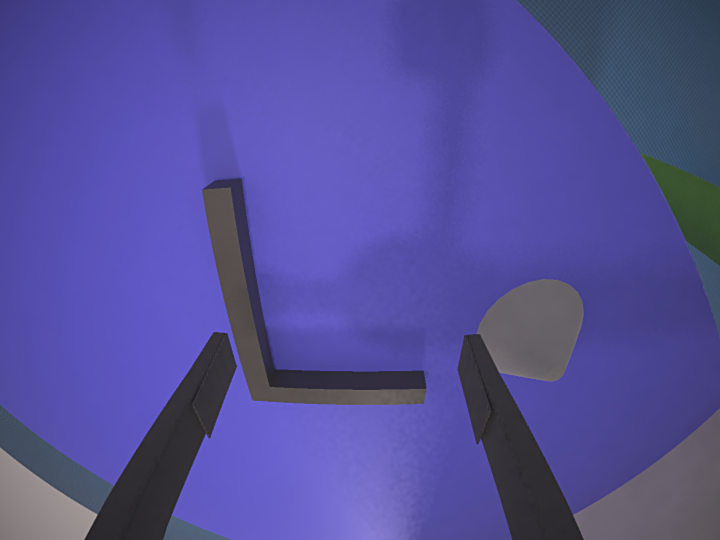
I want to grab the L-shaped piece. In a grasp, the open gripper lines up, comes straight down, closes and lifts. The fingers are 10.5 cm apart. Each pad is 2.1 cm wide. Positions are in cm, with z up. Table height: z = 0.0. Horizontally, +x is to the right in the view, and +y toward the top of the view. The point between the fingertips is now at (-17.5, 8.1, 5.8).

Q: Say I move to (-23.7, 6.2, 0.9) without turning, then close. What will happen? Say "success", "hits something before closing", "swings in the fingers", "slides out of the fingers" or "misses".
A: success
